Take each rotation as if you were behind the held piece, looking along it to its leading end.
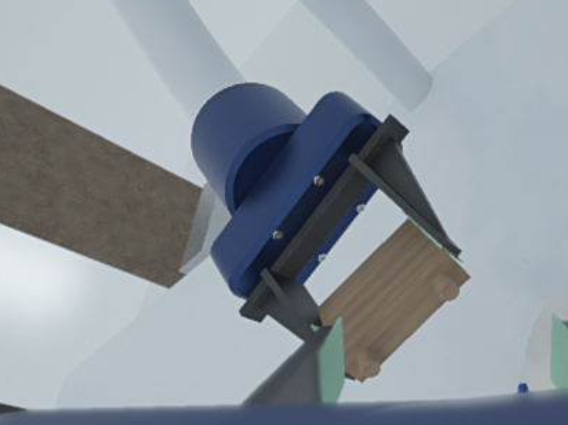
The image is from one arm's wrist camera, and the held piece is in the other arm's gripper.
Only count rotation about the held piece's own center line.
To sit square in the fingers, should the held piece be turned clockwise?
Yes
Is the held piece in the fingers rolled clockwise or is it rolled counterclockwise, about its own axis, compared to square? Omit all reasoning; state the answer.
Counterclockwise
